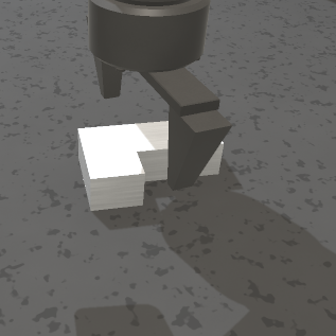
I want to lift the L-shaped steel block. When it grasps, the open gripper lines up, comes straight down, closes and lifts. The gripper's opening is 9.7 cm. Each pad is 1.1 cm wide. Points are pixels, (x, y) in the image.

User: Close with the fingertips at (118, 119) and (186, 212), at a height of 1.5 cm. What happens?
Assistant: It's held firmly, and lifts cleanly.
